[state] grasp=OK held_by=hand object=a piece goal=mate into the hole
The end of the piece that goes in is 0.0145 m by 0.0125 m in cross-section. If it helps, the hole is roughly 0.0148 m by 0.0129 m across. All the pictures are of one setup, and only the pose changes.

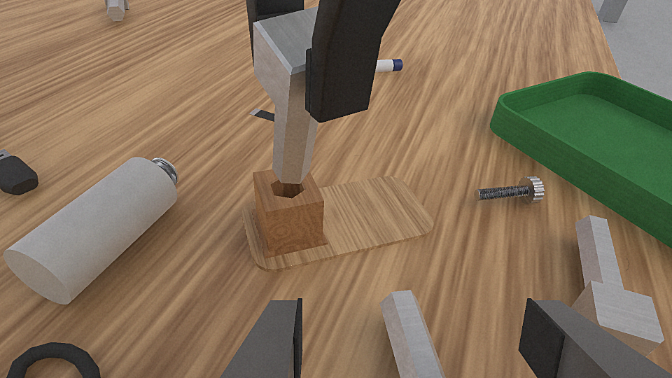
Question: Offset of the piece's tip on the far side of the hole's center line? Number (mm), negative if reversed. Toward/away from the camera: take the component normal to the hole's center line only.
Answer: -5.6

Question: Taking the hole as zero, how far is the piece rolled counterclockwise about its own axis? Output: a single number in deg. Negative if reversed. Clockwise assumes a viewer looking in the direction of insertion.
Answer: 14

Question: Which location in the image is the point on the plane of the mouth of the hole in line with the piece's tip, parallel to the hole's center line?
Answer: (291, 194)

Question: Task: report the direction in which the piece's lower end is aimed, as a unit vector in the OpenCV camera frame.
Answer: [-0.16, 0.51, 0.85]

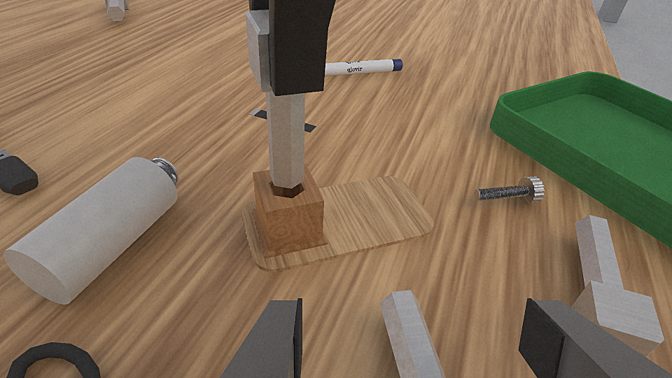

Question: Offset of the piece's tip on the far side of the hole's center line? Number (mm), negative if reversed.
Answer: 0.0

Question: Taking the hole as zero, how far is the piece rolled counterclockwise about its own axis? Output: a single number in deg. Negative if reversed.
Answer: 0

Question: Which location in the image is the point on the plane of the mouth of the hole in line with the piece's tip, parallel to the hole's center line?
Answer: (287, 186)

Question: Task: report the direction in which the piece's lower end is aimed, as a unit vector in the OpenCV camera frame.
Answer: [-0.06, 0.77, 0.64]

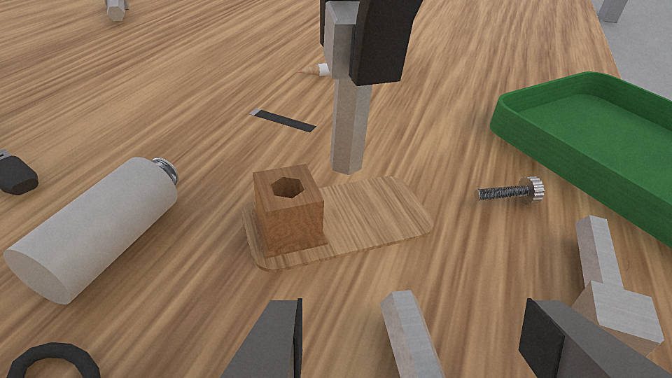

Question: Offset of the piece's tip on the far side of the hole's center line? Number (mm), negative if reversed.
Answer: 8.3

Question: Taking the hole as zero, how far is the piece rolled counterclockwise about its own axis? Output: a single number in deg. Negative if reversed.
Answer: -11

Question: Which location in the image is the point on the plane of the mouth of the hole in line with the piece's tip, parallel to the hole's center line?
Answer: (344, 176)

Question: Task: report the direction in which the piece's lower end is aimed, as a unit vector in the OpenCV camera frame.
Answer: [-0.06, 0.75, 0.66]

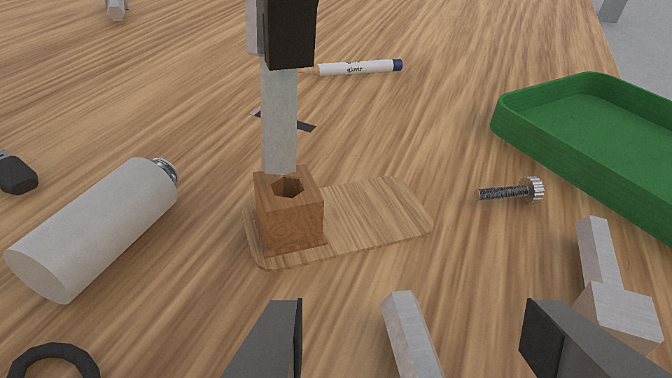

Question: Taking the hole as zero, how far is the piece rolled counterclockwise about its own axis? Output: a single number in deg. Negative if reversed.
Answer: 1

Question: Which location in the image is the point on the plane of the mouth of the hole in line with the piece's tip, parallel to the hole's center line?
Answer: (279, 185)

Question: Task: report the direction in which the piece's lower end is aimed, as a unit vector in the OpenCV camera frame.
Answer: [-0.05, 0.94, 0.33]

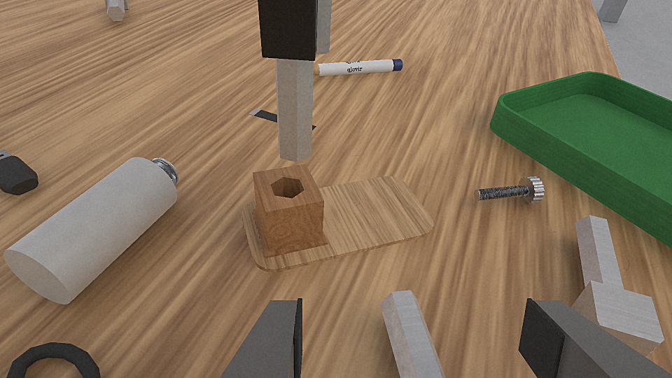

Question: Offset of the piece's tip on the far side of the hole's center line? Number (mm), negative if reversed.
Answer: 3.7

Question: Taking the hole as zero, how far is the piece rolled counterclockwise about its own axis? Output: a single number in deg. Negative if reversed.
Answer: -8

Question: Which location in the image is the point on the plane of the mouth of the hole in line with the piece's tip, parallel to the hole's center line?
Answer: (295, 180)

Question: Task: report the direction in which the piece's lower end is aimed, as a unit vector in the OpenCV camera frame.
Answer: [-0.06, 0.77, 0.64]

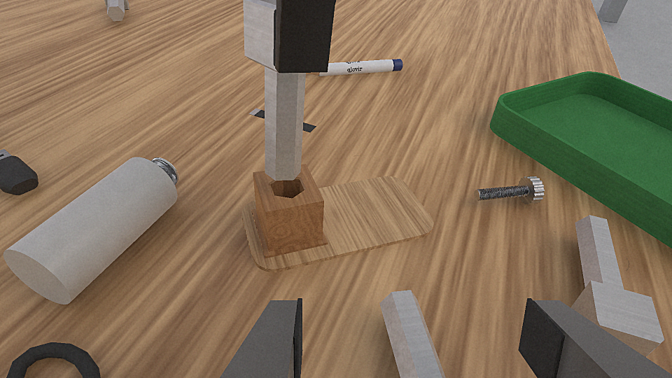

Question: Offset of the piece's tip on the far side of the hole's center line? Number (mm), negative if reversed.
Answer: -1.4

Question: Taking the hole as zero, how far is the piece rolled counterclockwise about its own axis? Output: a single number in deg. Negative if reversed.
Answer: 22

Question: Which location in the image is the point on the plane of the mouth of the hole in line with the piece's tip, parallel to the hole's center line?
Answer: (283, 188)

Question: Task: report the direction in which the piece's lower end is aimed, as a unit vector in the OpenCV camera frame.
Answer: [-0.09, 0.84, 0.53]

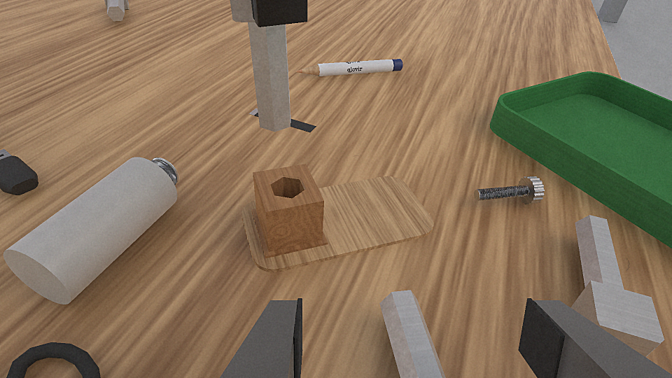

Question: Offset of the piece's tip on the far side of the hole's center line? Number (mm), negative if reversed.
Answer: 16.1

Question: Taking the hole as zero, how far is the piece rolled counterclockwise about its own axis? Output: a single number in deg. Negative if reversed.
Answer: -16

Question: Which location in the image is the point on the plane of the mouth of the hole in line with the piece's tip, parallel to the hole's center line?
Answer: (277, 163)

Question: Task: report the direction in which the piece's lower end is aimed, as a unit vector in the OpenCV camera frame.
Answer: [-0.03, 0.75, 0.66]

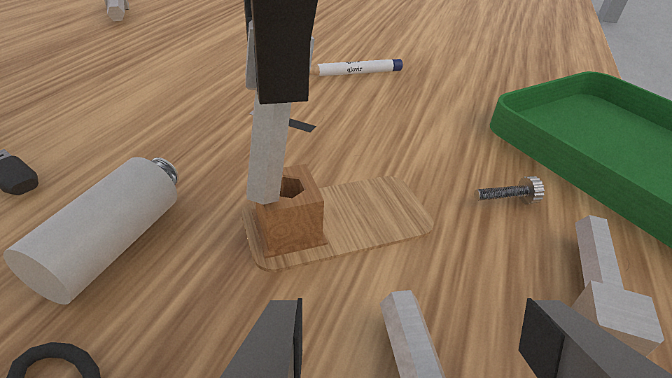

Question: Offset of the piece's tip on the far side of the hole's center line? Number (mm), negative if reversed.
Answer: -7.6

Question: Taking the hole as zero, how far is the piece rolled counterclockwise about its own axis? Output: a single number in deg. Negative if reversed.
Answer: -10

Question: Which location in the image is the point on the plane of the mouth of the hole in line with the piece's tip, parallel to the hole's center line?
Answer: (262, 199)

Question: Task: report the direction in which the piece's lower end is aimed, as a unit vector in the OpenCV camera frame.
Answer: [-0.17, 0.89, 0.43]
